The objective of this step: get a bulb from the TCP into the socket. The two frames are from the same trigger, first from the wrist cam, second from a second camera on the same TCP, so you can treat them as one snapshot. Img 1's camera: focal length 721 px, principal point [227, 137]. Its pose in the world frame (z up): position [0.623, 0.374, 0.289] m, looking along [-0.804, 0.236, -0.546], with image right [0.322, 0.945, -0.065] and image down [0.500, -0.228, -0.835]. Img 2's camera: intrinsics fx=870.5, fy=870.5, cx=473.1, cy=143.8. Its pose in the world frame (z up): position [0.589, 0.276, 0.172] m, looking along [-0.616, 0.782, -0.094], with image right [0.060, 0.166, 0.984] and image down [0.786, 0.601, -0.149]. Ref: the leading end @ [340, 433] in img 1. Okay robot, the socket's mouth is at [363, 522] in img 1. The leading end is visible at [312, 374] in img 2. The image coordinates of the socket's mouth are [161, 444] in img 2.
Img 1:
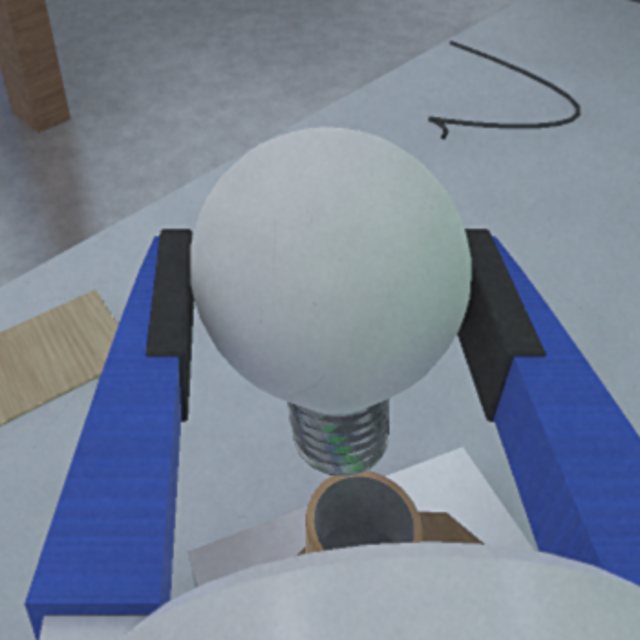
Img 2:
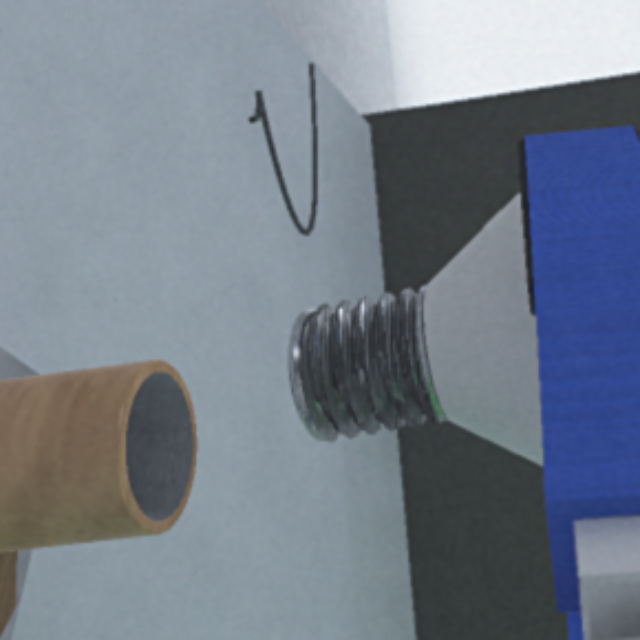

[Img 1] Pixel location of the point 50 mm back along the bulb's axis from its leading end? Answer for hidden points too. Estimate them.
[329, 297]

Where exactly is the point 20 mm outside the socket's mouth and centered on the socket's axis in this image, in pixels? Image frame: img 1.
[366, 481]

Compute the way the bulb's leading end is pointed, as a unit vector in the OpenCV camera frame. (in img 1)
[0.13, 0.83, 0.54]

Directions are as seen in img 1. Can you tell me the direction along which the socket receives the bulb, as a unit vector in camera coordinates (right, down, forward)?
[0.07, 0.84, 0.55]

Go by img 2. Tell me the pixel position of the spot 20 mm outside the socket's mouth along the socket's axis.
[261, 431]

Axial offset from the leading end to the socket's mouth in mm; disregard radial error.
30.5 mm

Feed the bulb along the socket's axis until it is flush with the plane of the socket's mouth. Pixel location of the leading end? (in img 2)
[161, 394]

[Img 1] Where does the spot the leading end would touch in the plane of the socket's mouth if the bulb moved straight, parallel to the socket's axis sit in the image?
[338, 498]

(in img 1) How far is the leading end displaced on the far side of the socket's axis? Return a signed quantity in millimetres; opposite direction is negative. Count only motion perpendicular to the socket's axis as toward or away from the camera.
+5.8

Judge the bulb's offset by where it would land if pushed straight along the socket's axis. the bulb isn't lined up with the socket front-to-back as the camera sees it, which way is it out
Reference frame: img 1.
back, away from the camera

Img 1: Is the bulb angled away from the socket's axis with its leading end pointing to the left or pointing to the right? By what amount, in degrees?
Right, 4°

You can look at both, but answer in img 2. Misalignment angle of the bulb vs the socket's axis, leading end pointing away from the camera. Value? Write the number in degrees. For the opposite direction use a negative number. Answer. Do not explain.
+3

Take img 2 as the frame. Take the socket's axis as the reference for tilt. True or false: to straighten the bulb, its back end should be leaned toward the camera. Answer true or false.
false

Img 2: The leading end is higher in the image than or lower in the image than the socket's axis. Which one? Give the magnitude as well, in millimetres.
Higher, 9.3 mm
